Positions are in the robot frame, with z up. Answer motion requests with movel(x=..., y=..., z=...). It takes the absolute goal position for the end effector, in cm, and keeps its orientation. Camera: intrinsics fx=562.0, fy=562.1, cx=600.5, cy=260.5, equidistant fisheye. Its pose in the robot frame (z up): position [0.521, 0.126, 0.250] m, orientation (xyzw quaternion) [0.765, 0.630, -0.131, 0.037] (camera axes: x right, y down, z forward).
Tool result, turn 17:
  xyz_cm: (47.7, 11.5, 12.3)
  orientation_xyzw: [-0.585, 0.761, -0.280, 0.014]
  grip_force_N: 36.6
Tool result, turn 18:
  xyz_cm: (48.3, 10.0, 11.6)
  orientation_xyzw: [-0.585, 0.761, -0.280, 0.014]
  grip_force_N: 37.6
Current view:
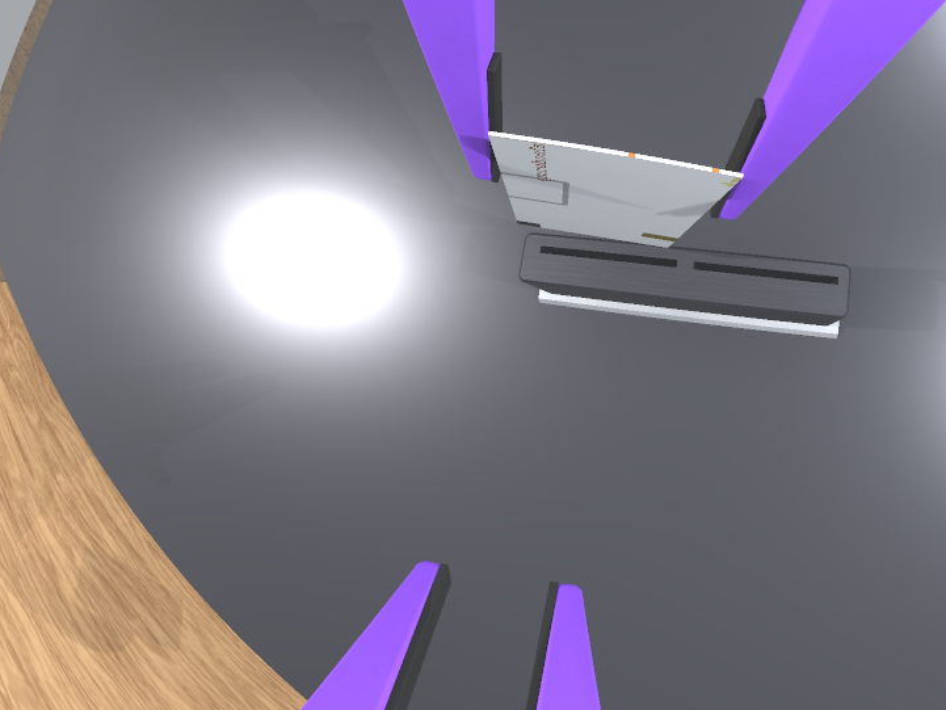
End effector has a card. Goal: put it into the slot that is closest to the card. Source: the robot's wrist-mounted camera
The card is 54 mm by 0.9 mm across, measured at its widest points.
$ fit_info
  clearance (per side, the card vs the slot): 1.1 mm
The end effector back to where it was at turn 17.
movel(x=47.7, y=11.5, z=12.3)
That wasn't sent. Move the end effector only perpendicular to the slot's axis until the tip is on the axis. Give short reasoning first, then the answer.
Now at (48.3, 10.0, 11.6)
Move by (0.3, -0.1, 0.0)
x: 48.3 + 0.3 = 48.6
y: 10.0 - 0.1 = 9.9
z: 11.6 + 0.0 = 11.6
=> movel(x=48.6, y=9.9, z=11.6)
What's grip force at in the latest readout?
37.6 N
